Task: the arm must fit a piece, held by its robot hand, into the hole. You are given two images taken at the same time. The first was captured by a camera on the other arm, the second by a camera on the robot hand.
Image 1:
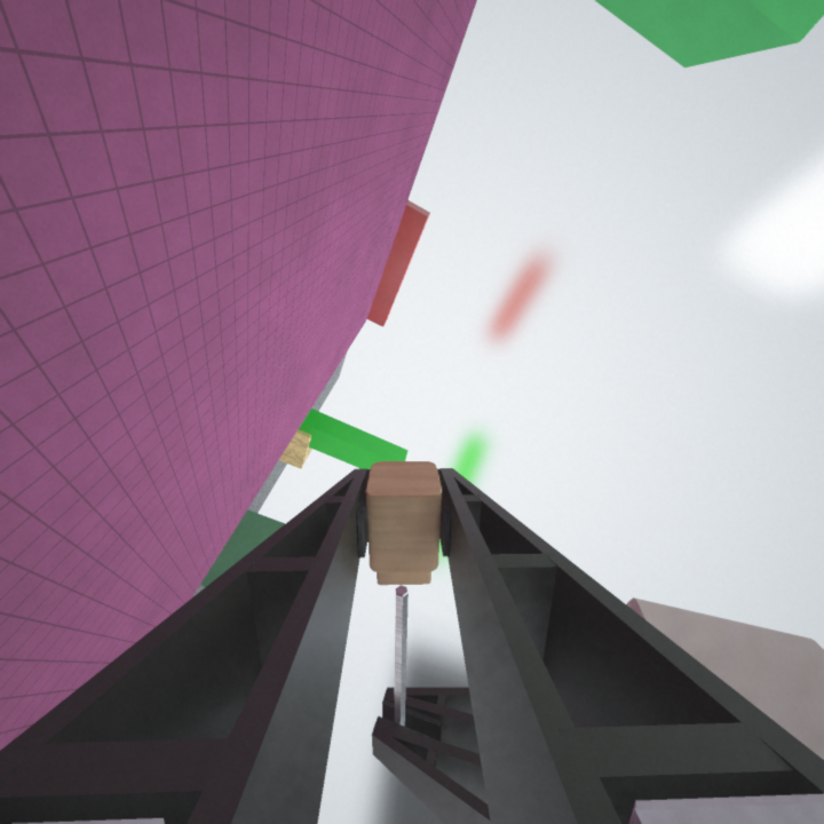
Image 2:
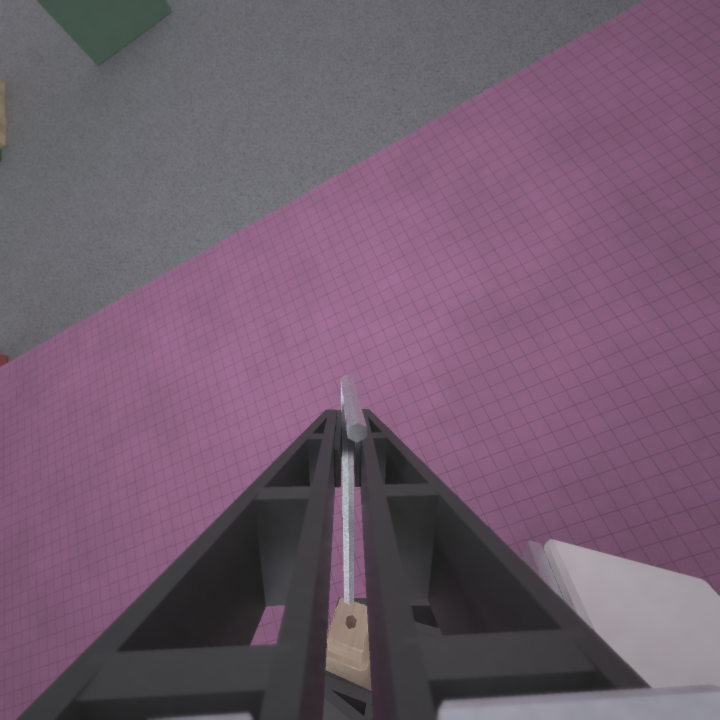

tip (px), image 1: [401, 590]
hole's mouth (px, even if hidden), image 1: [404, 565]
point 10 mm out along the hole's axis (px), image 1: [404, 597]
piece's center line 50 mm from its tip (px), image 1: [399, 714]
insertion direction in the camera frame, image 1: [0.01, -0.95, -0.31]
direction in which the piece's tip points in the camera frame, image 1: [0.02, -0.95, -0.32]
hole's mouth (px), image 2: [350, 621]
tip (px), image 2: [348, 599]
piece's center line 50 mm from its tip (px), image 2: [347, 457]
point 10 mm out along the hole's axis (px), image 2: [350, 598]
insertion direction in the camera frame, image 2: [-0.01, 0.97, 0.26]
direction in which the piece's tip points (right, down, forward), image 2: [0.00, 0.97, 0.24]
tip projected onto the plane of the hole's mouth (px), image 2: [348, 618]
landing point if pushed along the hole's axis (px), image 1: [401, 562]
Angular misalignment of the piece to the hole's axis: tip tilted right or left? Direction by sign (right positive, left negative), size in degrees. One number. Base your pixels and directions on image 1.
1
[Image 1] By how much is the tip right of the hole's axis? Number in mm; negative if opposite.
-1
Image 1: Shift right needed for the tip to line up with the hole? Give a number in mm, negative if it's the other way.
1
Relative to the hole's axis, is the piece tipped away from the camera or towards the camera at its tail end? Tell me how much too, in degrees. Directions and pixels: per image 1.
away, 1°
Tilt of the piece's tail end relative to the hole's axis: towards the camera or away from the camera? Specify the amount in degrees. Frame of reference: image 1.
away, 1°
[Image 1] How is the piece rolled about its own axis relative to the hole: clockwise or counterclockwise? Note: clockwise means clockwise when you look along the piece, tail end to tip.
counterclockwise
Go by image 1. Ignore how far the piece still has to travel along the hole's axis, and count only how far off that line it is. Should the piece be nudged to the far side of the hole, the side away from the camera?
No
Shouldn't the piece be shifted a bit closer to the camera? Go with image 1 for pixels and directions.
Yes
